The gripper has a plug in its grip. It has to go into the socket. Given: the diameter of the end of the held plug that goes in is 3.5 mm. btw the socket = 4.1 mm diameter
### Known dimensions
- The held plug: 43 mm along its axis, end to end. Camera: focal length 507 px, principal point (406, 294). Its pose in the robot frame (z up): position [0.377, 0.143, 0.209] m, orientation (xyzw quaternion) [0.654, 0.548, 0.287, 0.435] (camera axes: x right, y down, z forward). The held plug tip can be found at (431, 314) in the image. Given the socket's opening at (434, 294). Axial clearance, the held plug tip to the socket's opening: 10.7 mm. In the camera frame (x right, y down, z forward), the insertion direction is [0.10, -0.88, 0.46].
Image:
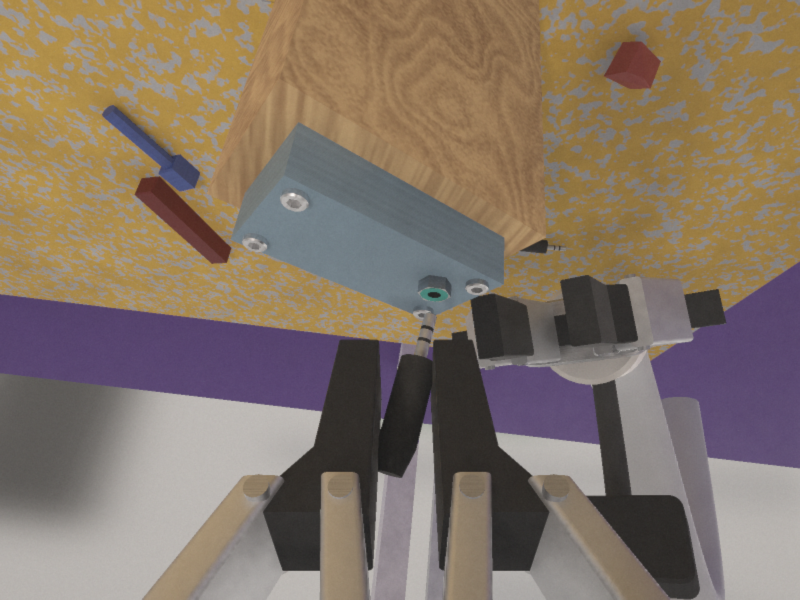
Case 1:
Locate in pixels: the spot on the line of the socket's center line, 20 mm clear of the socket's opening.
(428, 358)

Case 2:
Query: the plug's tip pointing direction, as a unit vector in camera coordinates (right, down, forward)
[0.25, -0.87, 0.43]

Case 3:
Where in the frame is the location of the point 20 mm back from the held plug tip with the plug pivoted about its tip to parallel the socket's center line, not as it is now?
(424, 385)

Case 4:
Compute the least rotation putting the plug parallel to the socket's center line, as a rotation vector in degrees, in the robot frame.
[-9, 1, 0]

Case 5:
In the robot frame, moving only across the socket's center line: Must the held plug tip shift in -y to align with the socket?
yes

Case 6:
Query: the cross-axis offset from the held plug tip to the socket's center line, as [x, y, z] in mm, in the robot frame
[8.7, -1.6, 0.0]

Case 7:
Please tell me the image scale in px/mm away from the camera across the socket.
1.5

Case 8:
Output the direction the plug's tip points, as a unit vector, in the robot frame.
[0.02, 0.15, -0.99]

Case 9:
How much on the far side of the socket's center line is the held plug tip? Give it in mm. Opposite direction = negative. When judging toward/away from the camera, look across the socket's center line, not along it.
-8.9

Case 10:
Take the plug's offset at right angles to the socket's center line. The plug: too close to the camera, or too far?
Too close

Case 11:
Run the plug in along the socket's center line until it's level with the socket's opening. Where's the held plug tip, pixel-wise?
(434, 280)

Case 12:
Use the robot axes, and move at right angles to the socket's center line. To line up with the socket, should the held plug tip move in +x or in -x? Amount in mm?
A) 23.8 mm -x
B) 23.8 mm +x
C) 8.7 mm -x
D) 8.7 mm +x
D

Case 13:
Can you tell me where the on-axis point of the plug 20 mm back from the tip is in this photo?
(413, 383)
